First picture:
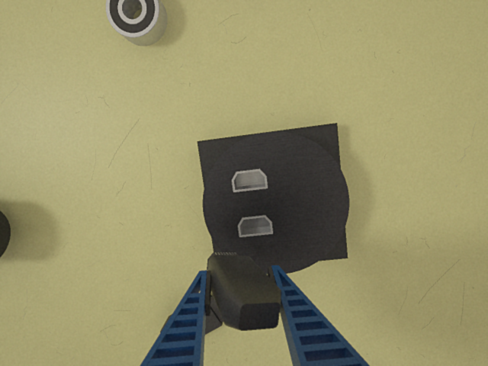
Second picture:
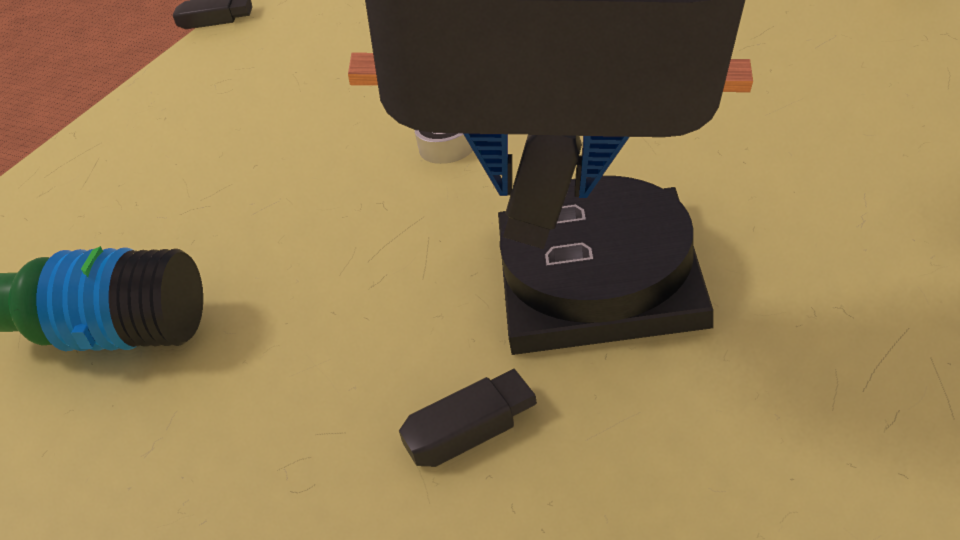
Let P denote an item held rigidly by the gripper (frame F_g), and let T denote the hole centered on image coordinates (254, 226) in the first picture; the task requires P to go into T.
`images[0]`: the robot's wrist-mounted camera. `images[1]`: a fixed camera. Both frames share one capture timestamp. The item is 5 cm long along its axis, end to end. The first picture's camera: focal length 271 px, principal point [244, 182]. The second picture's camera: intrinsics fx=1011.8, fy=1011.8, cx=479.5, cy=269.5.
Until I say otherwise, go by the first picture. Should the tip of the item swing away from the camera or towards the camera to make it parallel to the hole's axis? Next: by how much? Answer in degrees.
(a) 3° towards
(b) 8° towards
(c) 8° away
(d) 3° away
b
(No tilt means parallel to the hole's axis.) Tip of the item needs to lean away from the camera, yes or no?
No
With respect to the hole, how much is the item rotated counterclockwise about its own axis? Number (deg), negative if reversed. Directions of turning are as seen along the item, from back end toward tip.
-14
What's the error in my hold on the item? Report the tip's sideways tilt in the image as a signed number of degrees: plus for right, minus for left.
-19°
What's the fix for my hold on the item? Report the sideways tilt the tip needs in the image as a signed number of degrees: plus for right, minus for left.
19°
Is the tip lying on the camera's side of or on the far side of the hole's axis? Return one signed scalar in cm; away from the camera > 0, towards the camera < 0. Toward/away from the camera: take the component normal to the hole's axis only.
1.41
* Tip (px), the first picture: [223, 260]
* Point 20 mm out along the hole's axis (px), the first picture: [254, 238]
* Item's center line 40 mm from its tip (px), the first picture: [250, 301]
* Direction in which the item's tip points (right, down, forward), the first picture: [-0.30, -0.08, 0.95]
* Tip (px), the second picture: [524, 237]
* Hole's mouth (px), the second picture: [568, 253]
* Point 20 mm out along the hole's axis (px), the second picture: [563, 214]
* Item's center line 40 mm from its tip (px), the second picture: [551, 150]
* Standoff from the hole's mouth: 1.93 cm
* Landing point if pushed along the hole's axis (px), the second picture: [530, 274]
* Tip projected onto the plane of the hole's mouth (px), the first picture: [228, 245]
